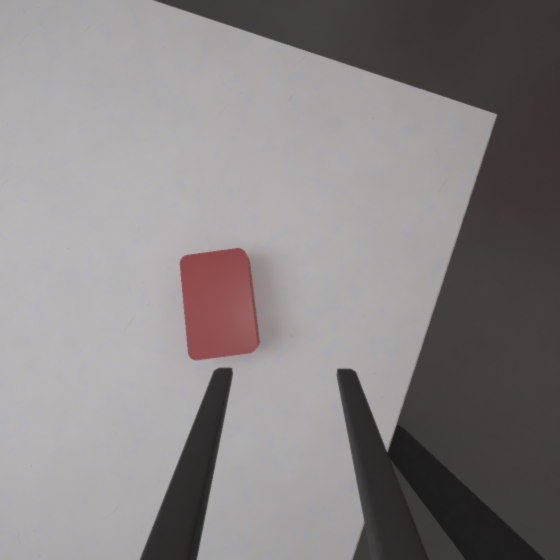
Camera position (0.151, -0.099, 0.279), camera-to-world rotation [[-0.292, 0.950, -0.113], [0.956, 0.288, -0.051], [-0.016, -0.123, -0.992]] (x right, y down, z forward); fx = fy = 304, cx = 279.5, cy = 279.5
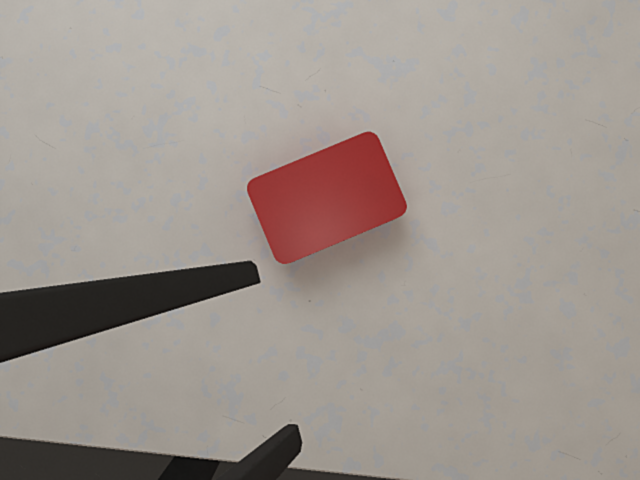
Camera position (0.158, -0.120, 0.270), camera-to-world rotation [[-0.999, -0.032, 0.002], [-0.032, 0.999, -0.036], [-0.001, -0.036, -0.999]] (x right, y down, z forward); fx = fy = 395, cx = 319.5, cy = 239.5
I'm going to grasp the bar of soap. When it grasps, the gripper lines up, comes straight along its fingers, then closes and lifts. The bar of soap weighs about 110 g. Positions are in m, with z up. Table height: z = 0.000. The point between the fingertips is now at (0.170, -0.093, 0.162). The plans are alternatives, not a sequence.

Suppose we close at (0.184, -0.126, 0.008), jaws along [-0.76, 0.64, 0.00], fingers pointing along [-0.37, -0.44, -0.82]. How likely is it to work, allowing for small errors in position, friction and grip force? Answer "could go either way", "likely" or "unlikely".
unlikely

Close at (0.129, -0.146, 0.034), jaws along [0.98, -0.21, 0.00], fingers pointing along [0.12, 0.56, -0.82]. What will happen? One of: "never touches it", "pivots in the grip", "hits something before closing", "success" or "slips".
never touches it

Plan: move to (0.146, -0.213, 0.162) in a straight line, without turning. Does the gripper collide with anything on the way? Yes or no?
No
